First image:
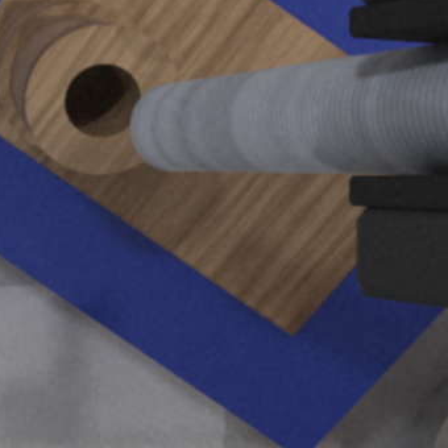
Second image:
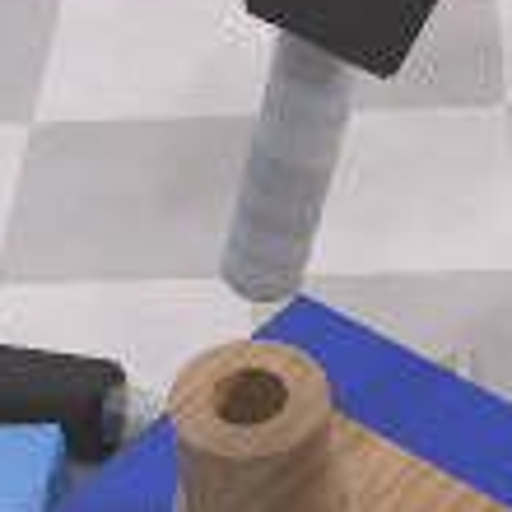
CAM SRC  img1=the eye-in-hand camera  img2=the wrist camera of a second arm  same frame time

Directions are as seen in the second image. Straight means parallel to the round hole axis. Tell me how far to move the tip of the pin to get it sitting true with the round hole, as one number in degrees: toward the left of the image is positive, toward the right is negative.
-19°
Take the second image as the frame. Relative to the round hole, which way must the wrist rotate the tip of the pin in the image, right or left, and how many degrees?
Right, 19 degrees
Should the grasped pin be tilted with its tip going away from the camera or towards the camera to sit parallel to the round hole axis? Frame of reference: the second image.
away
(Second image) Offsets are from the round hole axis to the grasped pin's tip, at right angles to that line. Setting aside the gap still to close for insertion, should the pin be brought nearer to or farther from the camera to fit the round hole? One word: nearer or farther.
farther
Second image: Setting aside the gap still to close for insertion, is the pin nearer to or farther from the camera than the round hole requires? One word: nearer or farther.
nearer
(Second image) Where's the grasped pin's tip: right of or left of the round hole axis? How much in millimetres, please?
right, 3 mm
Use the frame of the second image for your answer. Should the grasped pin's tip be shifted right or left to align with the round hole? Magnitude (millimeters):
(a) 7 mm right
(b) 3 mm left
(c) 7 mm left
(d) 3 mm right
b
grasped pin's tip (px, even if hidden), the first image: [163, 127]
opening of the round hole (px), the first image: [102, 100]
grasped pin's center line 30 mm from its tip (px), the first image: [344, 115]
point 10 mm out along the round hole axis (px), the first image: [117, 112]
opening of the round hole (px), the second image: [248, 396]
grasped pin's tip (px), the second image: [258, 285]
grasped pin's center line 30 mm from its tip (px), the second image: [313, 79]
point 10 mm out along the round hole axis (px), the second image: [241, 344]
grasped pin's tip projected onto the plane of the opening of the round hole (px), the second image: [271, 397]
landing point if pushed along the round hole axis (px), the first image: [125, 101]
